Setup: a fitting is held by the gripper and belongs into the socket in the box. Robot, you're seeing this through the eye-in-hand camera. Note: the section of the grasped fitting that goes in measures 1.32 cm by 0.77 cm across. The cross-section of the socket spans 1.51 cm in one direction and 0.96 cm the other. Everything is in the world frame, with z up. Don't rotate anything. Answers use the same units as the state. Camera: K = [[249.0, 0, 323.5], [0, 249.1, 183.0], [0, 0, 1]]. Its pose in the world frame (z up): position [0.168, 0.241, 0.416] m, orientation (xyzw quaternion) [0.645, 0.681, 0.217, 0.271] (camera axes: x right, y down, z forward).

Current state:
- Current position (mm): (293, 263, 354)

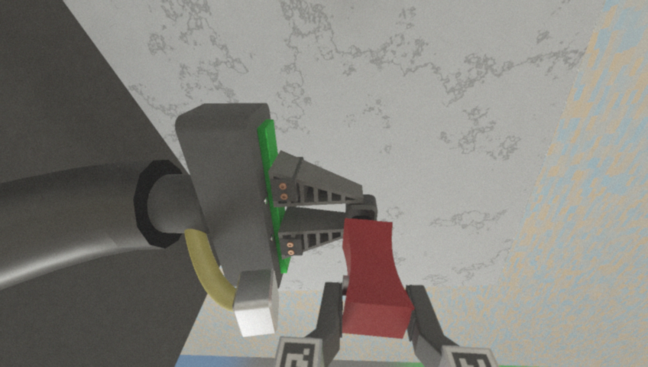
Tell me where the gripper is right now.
(293, 263, 354)
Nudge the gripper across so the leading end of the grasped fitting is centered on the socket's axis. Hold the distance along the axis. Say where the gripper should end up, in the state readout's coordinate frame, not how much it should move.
(293, 261, 354)
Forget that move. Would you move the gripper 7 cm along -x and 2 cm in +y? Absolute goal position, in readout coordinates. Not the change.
(223, 283, 354)
